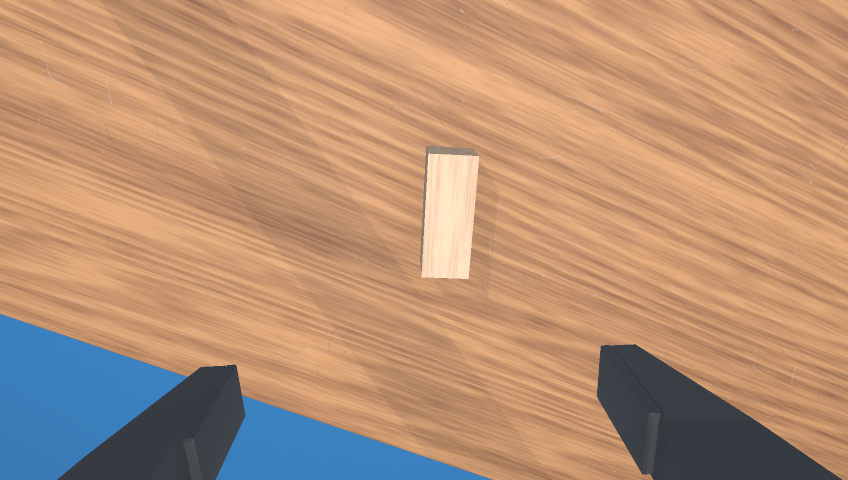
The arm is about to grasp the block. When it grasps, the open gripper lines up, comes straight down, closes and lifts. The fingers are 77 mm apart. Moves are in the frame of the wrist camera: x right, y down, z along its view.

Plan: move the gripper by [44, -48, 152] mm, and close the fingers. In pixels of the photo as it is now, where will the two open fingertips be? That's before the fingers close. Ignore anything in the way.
[434, 209] and [583, 202]

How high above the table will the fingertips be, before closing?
11 mm

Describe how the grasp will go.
A finger hits the block on the way in.
